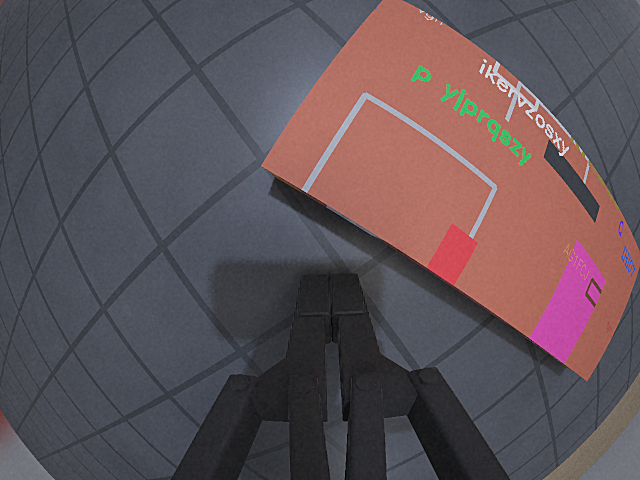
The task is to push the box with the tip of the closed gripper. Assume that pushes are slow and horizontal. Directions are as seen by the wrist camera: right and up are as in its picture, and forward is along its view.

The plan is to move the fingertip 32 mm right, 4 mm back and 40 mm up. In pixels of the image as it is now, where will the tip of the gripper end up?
[415, 183]

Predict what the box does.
It slides, and turns clockwise by about 15° (seen from above).

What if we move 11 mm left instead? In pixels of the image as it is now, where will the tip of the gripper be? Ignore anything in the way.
[299, 289]

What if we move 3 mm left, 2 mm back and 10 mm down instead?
[322, 316]

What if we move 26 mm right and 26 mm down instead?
[392, 349]
